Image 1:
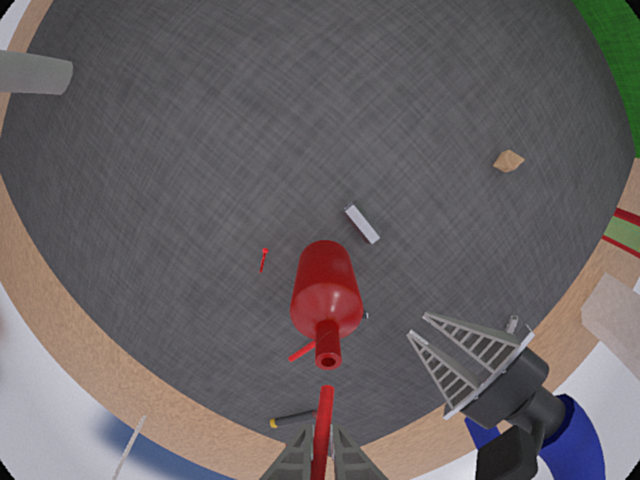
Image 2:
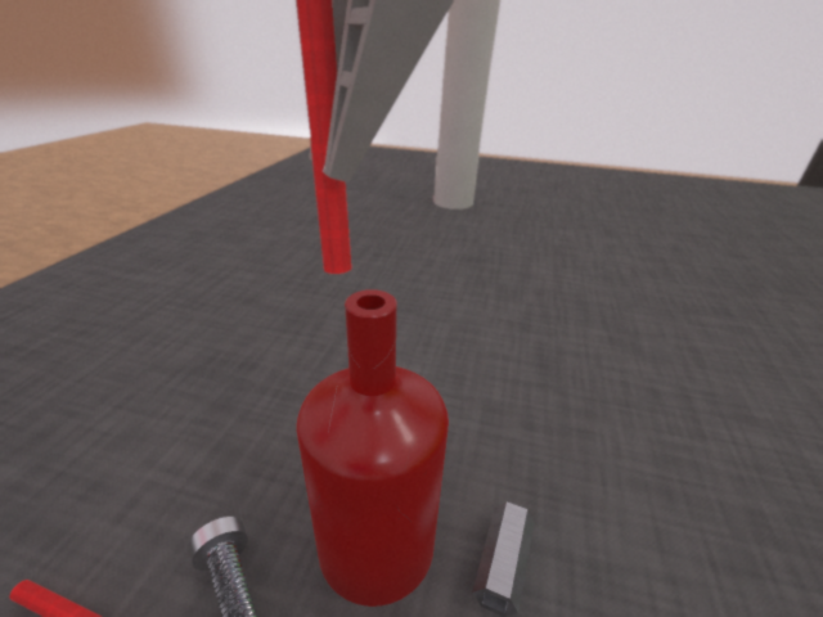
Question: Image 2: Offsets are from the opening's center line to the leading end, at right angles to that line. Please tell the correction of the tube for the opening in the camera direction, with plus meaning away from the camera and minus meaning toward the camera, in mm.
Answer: +2.6 mm

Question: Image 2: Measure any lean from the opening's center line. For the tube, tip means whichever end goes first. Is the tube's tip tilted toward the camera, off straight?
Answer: Yes.

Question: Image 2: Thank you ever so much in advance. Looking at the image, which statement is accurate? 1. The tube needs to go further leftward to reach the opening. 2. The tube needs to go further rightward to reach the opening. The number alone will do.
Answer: 2
